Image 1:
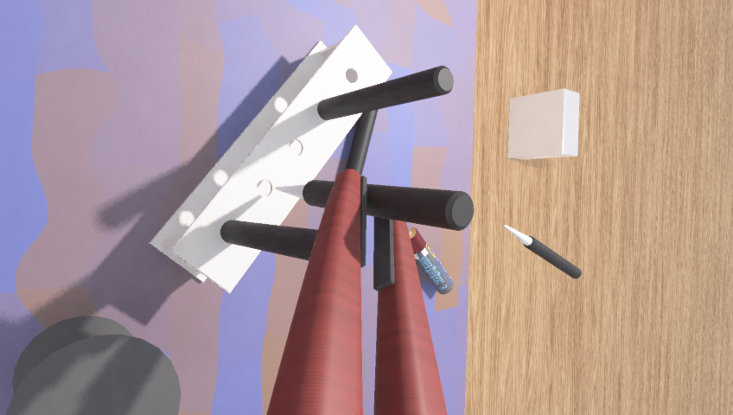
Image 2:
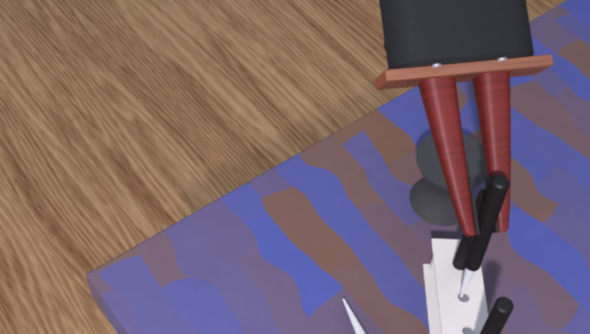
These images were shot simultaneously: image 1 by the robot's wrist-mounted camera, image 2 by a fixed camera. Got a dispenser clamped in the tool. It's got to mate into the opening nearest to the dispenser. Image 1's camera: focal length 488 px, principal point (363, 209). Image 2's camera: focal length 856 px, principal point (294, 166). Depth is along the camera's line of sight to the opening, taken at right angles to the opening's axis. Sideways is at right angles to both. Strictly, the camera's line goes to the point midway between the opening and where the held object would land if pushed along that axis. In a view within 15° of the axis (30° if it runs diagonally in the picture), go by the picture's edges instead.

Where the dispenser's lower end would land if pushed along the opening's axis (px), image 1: (271, 188)
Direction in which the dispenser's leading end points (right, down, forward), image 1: [-0.56, -0.09, 0.82]
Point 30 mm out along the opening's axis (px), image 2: (475, 268)
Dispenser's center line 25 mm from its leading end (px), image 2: (470, 269)
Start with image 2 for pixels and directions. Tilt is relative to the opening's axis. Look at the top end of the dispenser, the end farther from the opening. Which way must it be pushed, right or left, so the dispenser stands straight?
Right
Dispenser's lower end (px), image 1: (276, 188)
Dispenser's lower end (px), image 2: (461, 296)
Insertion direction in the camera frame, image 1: [-0.60, -0.03, 0.80]
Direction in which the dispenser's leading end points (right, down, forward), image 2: [-0.05, 0.67, 0.74]
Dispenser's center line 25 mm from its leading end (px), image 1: (307, 192)
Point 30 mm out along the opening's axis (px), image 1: (304, 187)
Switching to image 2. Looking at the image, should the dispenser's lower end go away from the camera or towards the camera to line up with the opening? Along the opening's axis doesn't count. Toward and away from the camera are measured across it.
Away
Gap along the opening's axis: 4 mm
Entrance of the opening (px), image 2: (463, 297)
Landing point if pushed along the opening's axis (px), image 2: (459, 299)
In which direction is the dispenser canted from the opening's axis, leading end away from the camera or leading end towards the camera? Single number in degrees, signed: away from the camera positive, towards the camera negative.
-4
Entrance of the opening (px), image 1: (264, 187)
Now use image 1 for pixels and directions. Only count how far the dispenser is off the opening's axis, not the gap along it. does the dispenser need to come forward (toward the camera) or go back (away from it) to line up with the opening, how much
forward, 3 mm
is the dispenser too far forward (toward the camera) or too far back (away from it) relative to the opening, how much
too far back, 3 mm
